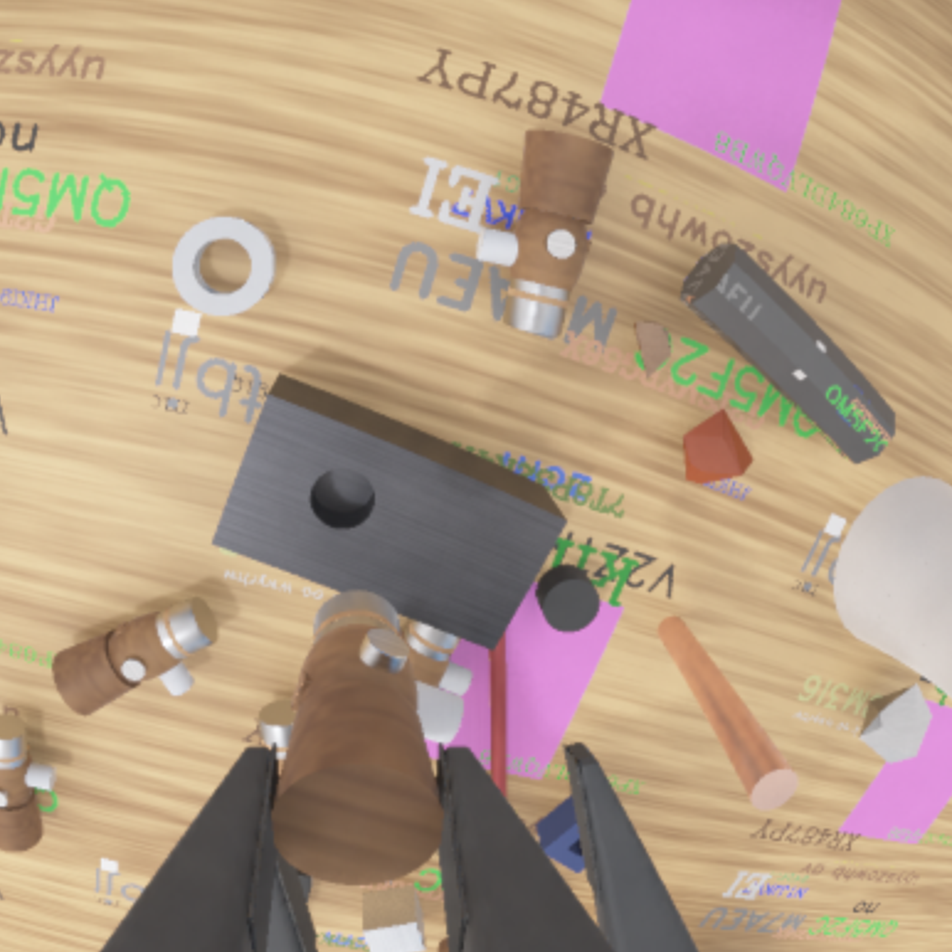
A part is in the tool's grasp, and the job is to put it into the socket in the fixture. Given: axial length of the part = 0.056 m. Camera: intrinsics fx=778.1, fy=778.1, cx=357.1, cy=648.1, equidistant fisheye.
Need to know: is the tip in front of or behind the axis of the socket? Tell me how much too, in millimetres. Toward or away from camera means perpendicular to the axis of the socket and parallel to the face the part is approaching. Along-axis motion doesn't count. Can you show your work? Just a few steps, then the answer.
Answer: Tip at (356, 626), socket at (342, 499)
Gap along the axis ≈ 64.0 mm
Pushed straight in, it lands at (356, 513)
Its miss has a component of 14.1 px away from the viewer
Scale that way ≈ 3.44 px/mm
Offset = 14.1 / 3.44 = 4.1 mm
Final answer: 4.1 mm behind
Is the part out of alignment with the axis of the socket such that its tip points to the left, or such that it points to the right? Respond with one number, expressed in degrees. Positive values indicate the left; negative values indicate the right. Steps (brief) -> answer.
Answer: Tip at (356, 626)
50 mm back along its center line: (357, 801)
If it were straight, that would be at (356, 791)
The difference has a component of 1.6 px to the right
At about 6.83 px/mm, that's 1.6 / 6.83 = 0.2 mm
Its back end leans asin(0.2 / 50) = 0° that way
Final answer: 0
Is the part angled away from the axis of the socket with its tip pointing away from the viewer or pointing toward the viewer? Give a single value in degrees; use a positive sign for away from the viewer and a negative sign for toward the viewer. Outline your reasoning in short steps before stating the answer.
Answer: Tip at (356, 626)
50 mm back along its center line: (357, 801)
If it were straight, that would be at (356, 791)
The difference has a component of 10.5 px away from the viewer
At about 5.11 px/mm, that's 10.5 / 5.11 = 2.1 mm
Its back end leans asin(2.1 / 50) = 2° that way, so its tip points toward the viewer
Final answer: -2
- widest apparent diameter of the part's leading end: 82 px
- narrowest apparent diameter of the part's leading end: 70 px
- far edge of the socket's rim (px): (341, 529)
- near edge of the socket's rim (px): (343, 468)
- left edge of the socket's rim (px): (309, 498)
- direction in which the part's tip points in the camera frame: [0.00, -0.54, 0.84]
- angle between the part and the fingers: 3°
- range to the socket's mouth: 21.2 cm
